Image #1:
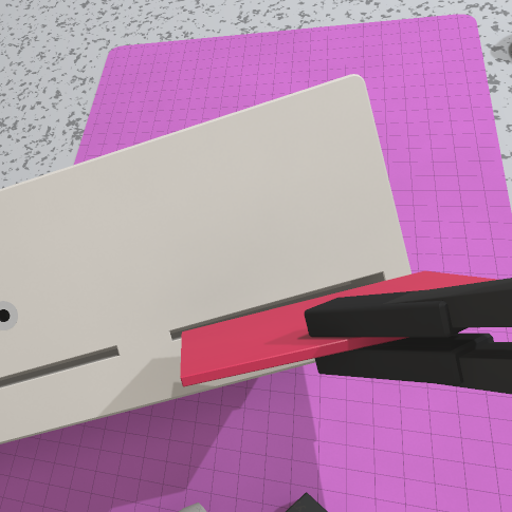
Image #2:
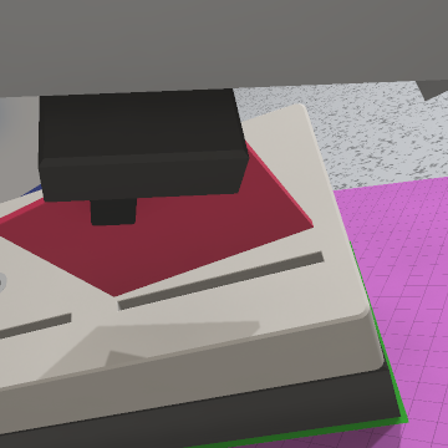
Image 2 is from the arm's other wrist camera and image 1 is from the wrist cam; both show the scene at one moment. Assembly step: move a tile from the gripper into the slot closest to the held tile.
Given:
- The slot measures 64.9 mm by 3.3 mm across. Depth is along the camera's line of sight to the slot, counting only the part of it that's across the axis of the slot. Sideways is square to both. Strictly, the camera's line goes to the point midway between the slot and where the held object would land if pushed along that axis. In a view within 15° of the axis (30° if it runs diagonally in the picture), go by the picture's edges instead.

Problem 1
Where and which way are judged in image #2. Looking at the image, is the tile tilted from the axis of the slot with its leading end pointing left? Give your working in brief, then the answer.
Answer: Leading end at x=204, y=262
30 mm back along its center line: x=148, y=220
If it were straight, that would be at x=166, y=208
The difference has a component of 20.8 px left
At about 4.02 px/mm, that's 20.8 / 4.02 = 5.2 mm
Its tail end leans asin(5.2 / 30) = 10° that way, so its leading end points right
Final answer: No
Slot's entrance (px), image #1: x=274, y=307
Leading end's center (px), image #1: x=295, y=306
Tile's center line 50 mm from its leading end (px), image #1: x=352, y=339
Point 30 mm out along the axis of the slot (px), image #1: x=314, y=311
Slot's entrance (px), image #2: x=213, y=282
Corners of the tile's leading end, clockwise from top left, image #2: x=115, y=290, x=309, y=221, x=311, y=228, x=116, y=296
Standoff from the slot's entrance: 13.0 mm
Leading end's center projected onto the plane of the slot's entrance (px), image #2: x=218, y=281
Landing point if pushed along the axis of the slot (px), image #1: x=280, y=305
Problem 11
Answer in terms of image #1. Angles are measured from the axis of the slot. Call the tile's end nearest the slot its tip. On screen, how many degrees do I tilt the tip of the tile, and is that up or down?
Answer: 6°, down
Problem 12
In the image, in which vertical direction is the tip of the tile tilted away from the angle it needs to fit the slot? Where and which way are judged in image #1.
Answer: Up
